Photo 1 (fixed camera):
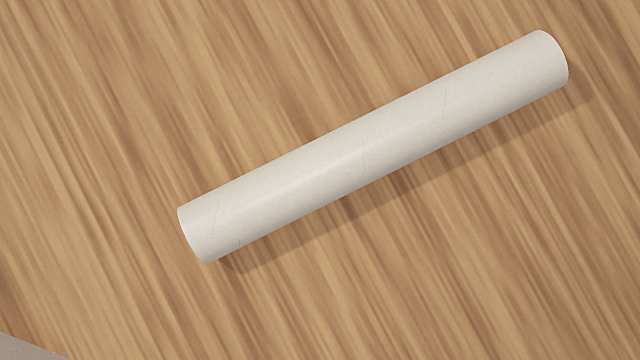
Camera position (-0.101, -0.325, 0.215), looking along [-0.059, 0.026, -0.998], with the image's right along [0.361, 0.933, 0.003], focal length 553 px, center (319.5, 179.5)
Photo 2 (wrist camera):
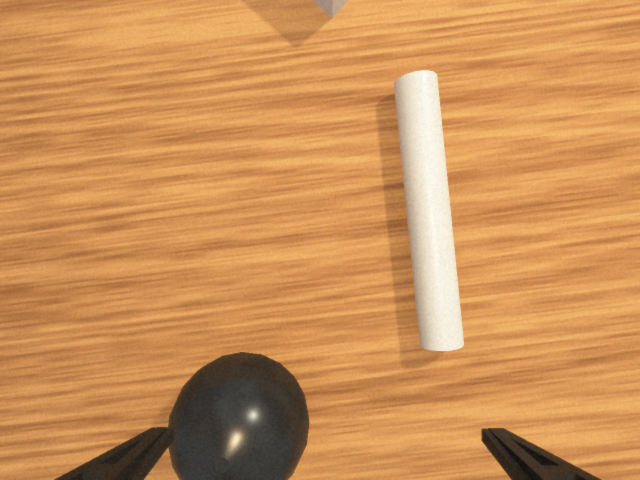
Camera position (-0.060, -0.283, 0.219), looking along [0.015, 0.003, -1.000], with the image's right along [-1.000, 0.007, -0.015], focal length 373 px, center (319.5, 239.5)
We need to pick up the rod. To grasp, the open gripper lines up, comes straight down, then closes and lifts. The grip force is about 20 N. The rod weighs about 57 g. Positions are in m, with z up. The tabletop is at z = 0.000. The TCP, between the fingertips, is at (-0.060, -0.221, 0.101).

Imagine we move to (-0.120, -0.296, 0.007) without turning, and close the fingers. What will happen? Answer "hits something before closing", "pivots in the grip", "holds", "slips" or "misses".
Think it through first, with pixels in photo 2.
Open fingertips: (344, 216) and (516, 215)
Their height above the table: 0.007 m
Way in: clear.
The fingers overlap it by 0.017 m from their tips.
Width at the pads: 0.023 m
Once gripped, the pads press on it about 5° from head-on.
Weight: about 57 g
Center of mass: (428, 212), 0.002 m horizontally from the middle of where it's gripped
The pads can hold that.
Answer: holds
